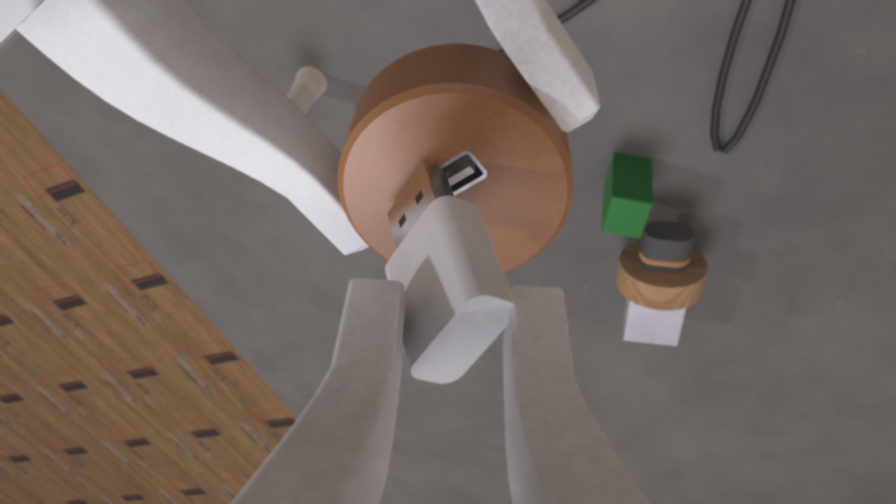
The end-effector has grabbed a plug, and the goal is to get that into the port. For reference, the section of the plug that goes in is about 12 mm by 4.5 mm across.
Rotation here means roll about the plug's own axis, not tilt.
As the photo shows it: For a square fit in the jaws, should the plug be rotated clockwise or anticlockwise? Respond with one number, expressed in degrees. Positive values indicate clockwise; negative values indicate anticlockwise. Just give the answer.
-32.1
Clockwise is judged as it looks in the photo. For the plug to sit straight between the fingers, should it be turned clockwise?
no
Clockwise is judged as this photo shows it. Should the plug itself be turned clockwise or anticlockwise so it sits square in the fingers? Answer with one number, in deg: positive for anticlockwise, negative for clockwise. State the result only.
32.1
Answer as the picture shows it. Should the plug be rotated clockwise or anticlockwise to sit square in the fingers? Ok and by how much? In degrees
anticlockwise, 32.1°
